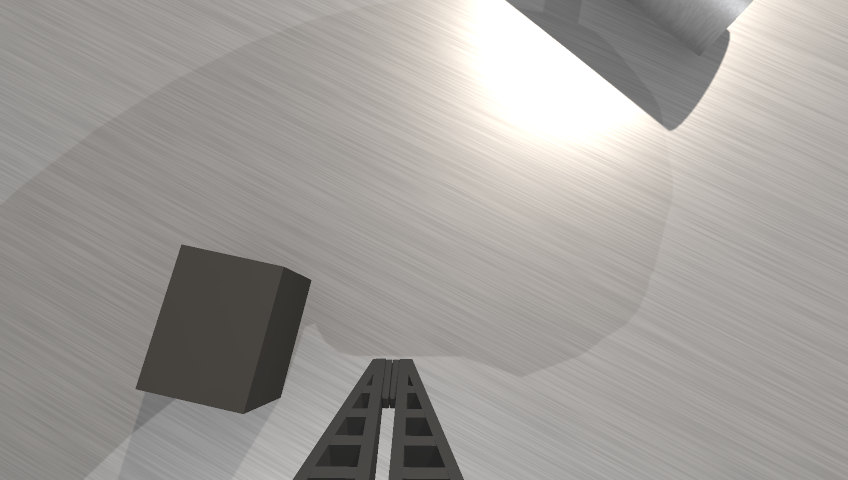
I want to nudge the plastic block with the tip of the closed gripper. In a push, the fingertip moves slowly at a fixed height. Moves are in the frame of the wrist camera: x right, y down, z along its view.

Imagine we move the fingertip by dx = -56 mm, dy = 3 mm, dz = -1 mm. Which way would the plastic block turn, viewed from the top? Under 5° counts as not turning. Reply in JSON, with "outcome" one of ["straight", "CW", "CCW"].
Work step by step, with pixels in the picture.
The push goes from (392, 364) to (217, 375).
In the picture, it goes mostly left.
The center of mass is at (235, 327). Projected to the push's height, it's at (225, 326).
The push's line passes below the center of mass.
Pushing left, below the center of mass, turns it clockwise.
Answer: {"outcome": "CW"}
